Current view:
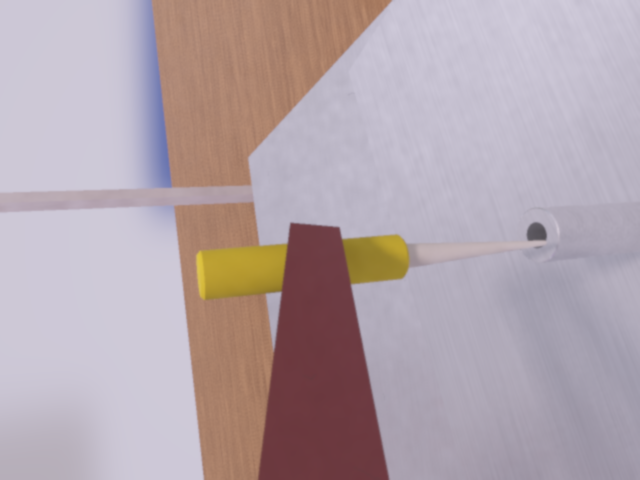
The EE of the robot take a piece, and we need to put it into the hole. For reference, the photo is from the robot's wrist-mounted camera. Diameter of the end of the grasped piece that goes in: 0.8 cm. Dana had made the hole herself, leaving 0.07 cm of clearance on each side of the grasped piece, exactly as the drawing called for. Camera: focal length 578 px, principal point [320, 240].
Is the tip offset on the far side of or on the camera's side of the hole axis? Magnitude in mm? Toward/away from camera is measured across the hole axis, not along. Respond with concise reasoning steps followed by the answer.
Tip at [545, 242], hole at [536, 235]
Gap along the axis ≈ 8.6 mm
Pushed straight in, it lands at [563, 241]
Its miss has a component of 26.4 px towards the camera
Scale that way ≈ 2.25 px/mm
Offset = 26.4 / 2.25 = 11.7 mm
Answer: camera's side, 11.7 mm
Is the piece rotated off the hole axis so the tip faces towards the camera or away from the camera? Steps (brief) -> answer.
Tip at [545, 242]
50 mm back along its center line: [407, 255]
If it were straight, that would be at [420, 254]
The difference has a component of 15.7 px away from the camera
At about 1.88 px/mm, that's 15.7 / 1.88 = 8.4 mm
Its tail end leans asin(8.4 / 50) = 10° that way, so its tip points towards the camera
Answer: towards
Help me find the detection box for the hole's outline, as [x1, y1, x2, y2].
[526, 222, 546, 248]
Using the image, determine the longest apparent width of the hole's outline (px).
26 px
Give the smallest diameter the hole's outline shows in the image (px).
20 px
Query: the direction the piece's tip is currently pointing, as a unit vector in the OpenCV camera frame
[0.96, -0.08, 0.27]
